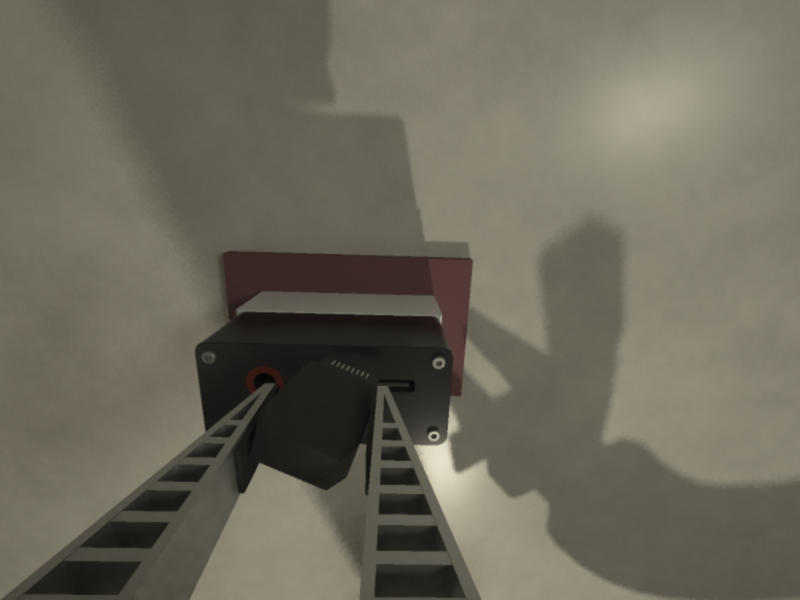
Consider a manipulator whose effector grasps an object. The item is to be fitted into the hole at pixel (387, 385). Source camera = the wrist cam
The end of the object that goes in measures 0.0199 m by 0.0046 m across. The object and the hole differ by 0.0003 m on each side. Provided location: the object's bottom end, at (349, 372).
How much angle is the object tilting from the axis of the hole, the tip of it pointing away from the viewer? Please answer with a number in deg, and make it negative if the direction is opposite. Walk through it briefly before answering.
Tip at (349, 372)
30 mm back along its center line: (318, 420)
If it were straight, that would be at (335, 429)
The difference has a component of 5.5 px toward the viewer
At about 3.43 px/mm, that's 5.5 / 3.43 = 1.6 mm
Its rear end leans asin(1.6 / 30) = 3° that way, so its tip points away from the viewer
Final answer: +3
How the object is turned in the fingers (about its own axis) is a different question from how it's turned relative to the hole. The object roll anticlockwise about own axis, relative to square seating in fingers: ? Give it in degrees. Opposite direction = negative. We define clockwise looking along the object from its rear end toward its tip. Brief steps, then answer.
Across its tip, its midline runs from (322, 361) to (377, 383)
Square in the fingers, that would run from (321, 370) to (379, 375)
So it's rolled about 18° clockwise
Final answer: -18
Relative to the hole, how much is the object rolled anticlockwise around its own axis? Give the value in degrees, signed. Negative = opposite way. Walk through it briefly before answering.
Across its tip, its midline runs from (322, 361) to (377, 383)
Matched to the hole, that would run from (321, 370) to (379, 375)
So it's rolled about 18° clockwise
Final answer: -18
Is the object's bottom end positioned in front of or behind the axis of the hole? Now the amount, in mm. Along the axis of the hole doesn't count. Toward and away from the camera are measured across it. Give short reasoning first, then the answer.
Tip at (349, 372), hole at (387, 385)
Gap along the axis ≈ 9.9 mm
Pushed straight in, it lands at (353, 359)
Its miss has a component of 21.7 px toward the viewer
Scale that way ≈ 2.47 px/mm
Offset = 21.7 / 2.47 = 8.8 mm
Final answer: in front, 8.8 mm
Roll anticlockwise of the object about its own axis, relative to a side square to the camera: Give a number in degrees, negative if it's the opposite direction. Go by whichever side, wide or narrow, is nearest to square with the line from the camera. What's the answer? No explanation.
+13
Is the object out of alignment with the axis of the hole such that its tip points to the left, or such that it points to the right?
right
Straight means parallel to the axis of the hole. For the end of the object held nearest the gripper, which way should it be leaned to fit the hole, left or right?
right
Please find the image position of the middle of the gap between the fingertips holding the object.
(326, 401)
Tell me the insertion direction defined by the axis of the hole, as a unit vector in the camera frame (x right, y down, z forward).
[-0.01, -0.26, 0.96]
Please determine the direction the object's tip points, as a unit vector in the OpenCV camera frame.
[0.13, -0.19, 0.97]
